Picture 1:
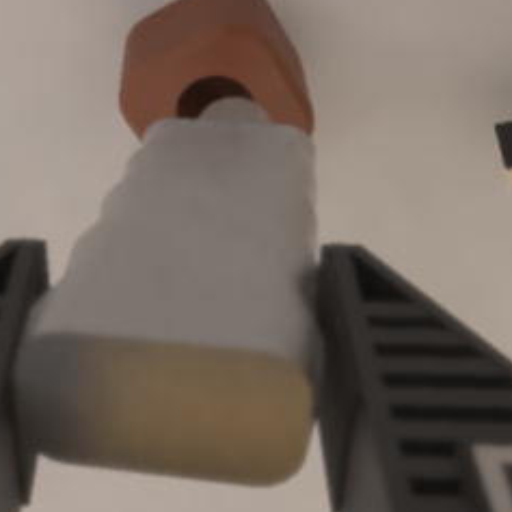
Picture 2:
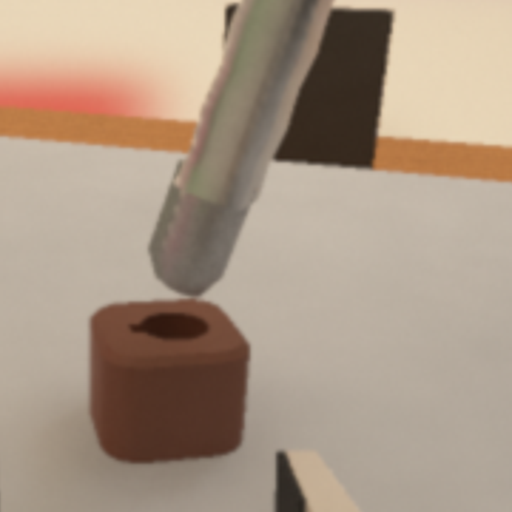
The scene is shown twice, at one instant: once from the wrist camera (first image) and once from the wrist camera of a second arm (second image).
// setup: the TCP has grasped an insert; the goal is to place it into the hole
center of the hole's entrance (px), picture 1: (215,110)
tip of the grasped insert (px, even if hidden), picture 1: (236,129)
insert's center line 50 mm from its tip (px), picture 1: (207,236)
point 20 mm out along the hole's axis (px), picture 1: (219,171)
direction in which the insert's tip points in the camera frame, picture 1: [0.17, -0.28, 0.95]
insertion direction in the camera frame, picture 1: [0.03, -0.53, 0.85]
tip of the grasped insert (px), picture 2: (182,288)
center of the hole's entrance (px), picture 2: (174,325)
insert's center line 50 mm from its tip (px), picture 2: (274,41)
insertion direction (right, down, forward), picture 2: [-0.02, 0.91, 0.41]
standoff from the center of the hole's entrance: 10.1 mm
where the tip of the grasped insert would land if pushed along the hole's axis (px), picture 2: (179,333)
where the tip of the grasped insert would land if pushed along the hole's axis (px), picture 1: (233,100)
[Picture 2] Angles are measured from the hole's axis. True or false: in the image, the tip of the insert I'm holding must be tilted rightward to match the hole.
True
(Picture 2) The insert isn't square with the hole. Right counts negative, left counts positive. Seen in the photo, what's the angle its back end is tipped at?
-17.2°
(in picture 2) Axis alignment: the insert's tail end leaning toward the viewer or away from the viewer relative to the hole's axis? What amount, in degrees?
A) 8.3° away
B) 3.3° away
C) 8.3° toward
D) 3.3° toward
B
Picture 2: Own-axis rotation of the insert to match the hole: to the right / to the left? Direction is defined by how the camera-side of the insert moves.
right
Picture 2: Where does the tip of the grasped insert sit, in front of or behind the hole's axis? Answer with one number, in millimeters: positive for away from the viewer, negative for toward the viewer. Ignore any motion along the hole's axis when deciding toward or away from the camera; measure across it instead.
-3.8
